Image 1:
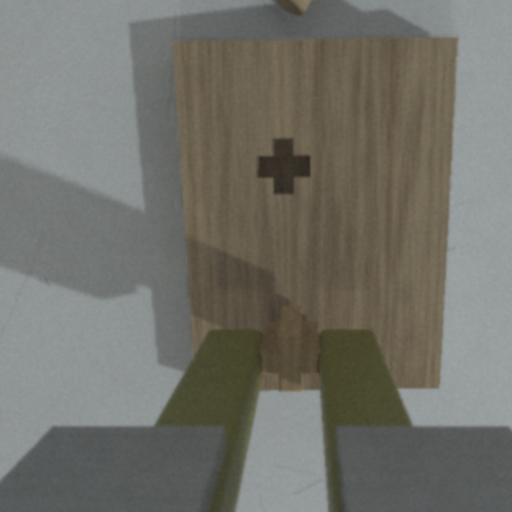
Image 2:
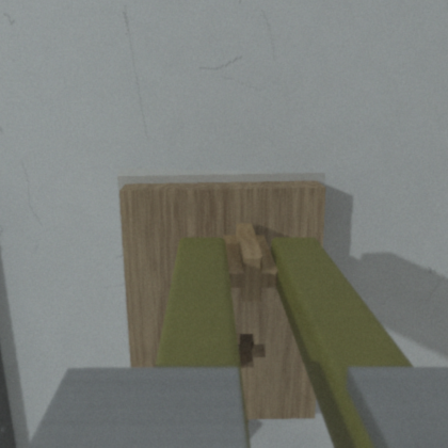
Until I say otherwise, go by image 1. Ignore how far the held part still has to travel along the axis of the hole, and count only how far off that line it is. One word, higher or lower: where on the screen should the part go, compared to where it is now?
higher
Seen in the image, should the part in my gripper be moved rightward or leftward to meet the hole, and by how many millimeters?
Leftward, 2.0 mm
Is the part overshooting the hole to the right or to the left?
right
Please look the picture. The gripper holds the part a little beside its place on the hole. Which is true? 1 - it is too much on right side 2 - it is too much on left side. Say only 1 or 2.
1
